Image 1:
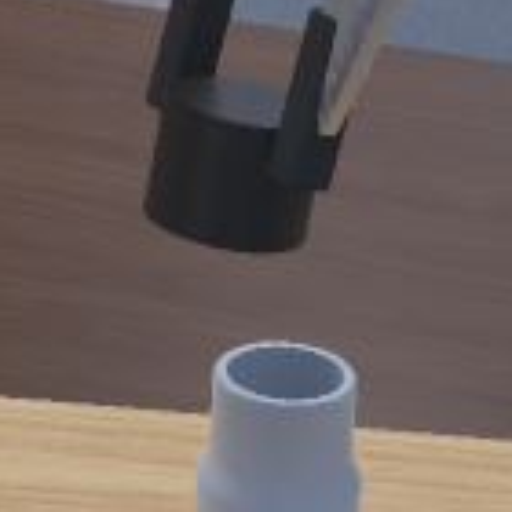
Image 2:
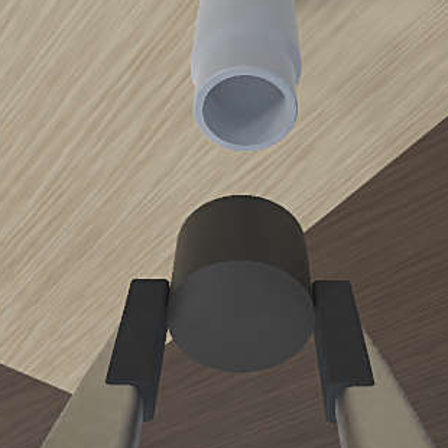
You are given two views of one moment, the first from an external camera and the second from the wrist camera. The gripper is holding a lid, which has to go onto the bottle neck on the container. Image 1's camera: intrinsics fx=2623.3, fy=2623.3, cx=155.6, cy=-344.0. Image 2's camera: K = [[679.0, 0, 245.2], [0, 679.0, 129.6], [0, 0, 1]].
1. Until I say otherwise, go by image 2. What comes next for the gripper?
Tilt the lid's back end 9° away from the camera, pivoting on its leading end. Shift the lid 16.8 mm toward the camera. Then push it straight on.
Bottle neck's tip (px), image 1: (285, 372)
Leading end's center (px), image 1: (224, 223)
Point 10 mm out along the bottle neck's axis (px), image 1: (288, 325)
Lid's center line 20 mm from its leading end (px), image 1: (243, 123)
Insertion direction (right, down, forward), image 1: [-0.05, 0.98, 0.18]
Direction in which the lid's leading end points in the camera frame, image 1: [-0.18, 0.98, 0.10]
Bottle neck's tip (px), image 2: (245, 111)
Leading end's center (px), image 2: (241, 248)
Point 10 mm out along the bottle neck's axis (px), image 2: (245, 133)
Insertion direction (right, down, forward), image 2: [0.01, -0.60, 0.80]
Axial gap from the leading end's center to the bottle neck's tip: 34.2 mm
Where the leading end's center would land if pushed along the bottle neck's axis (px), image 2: (242, 160)
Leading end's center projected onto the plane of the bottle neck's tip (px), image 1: (214, 389)

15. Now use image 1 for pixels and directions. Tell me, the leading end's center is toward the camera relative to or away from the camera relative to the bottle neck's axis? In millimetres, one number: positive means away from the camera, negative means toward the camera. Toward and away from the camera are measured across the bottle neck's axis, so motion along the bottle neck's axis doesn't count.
-9.9

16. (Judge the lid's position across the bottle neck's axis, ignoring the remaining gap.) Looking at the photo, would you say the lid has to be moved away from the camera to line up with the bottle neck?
Yes
